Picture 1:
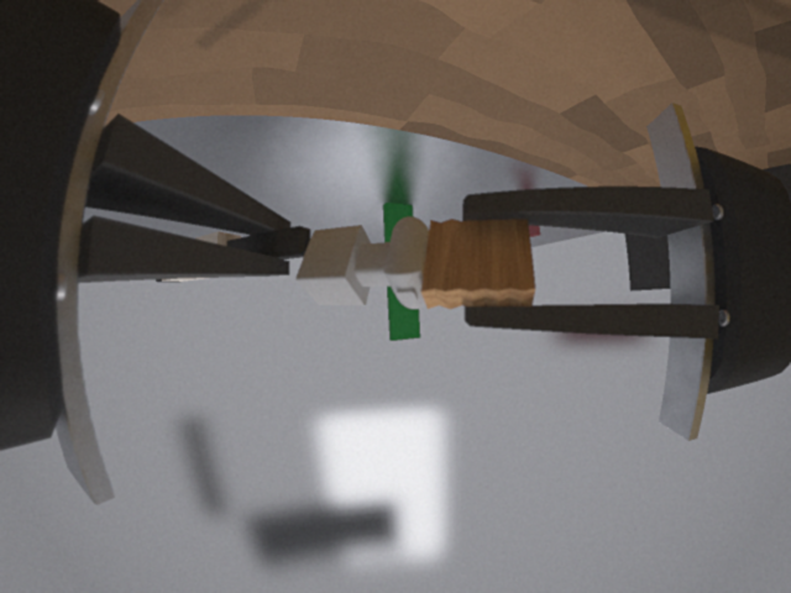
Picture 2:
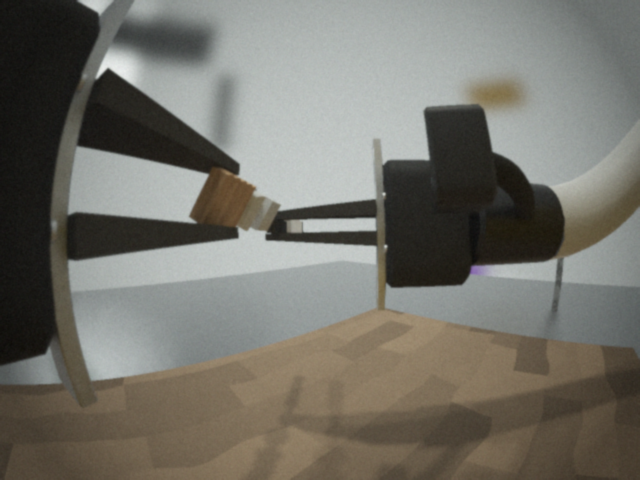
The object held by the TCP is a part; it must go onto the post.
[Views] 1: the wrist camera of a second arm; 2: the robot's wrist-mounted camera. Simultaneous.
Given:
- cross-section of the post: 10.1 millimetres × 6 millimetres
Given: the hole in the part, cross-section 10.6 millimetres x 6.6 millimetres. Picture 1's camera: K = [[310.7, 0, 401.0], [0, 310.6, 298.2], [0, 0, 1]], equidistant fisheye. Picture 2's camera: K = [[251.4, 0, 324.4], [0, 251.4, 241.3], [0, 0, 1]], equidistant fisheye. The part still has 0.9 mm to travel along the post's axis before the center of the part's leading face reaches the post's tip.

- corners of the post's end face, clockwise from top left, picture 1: [305, 230], [311, 231], [310, 251], [305, 250]
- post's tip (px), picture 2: [269, 225]
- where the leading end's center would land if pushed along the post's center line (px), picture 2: [264, 212]
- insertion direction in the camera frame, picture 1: [-0.93, 0.01, 0.36]
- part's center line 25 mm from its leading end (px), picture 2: [248, 208]
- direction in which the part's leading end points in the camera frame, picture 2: [0.12, -0.01, 0.99]
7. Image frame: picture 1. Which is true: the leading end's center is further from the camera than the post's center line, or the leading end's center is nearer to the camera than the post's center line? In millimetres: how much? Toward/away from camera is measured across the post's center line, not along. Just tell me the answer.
2.2 mm further
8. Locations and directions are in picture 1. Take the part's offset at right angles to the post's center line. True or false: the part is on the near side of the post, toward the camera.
False
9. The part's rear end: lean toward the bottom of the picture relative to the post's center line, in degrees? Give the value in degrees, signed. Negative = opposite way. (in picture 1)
1
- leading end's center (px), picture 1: [316, 267]
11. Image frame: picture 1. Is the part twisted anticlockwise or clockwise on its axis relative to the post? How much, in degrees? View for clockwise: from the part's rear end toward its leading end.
31 degrees clockwise
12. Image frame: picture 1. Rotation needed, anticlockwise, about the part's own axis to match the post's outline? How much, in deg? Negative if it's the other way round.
31
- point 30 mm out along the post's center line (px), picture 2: [255, 222]
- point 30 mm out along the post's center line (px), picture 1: [389, 230]
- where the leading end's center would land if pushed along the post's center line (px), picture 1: [314, 267]
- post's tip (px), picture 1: [308, 240]
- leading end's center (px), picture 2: [264, 212]
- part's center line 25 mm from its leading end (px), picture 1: [383, 264]
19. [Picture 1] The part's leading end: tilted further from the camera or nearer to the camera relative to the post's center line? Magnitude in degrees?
3 degrees nearer
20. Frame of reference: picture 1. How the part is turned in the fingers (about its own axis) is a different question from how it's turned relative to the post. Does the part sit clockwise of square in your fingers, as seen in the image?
Yes
